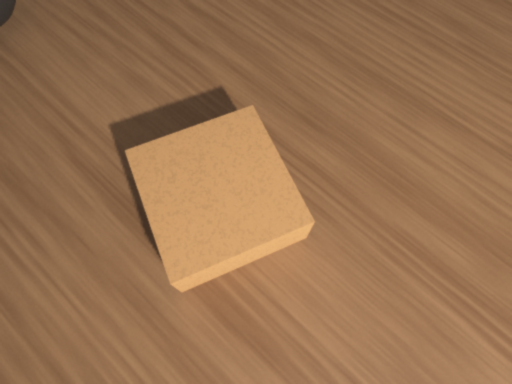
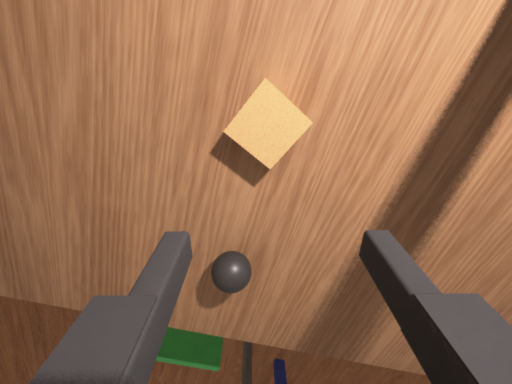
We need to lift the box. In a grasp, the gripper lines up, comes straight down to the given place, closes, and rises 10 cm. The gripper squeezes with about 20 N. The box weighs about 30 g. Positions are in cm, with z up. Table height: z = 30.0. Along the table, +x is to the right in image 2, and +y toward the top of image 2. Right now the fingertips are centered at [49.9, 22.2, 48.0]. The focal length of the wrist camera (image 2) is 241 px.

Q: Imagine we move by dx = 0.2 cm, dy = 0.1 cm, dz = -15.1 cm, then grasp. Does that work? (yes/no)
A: no

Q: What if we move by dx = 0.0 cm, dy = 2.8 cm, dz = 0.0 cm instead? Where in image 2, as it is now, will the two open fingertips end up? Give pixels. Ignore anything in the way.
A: [184, 199] and [371, 198]

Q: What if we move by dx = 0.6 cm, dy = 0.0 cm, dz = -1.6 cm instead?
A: [207, 228] and [360, 227]

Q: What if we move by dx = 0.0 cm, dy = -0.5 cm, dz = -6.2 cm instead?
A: [210, 200] and [328, 199]

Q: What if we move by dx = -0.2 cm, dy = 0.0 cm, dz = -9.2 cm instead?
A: [214, 179] and [318, 178]

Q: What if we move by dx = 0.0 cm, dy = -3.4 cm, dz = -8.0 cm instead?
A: [217, 219] and [319, 218]

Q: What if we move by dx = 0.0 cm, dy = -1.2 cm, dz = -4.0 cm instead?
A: [206, 223] and [335, 222]

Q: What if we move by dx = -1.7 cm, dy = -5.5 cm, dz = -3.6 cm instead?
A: [189, 272] and [307, 271]

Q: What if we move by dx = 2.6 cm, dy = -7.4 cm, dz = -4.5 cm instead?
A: [244, 282] and [354, 281]
